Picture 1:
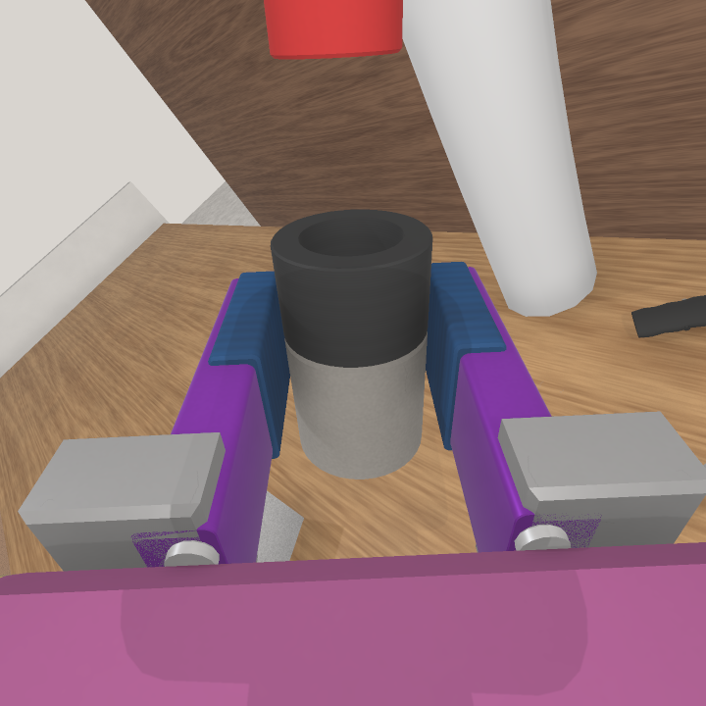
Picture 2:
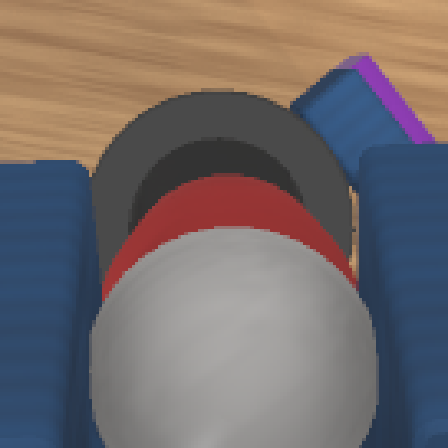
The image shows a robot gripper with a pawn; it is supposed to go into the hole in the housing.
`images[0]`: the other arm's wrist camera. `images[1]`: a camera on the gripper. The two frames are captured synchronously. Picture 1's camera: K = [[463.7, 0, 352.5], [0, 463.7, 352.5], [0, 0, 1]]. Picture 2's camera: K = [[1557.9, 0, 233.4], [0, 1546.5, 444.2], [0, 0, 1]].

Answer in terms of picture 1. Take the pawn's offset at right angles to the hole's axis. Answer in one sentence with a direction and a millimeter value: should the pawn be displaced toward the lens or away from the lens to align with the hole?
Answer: It should be displaced 3 mm away from the lens.
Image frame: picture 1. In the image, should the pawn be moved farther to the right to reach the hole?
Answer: Yes
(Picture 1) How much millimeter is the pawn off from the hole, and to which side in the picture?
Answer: 1 mm to the left
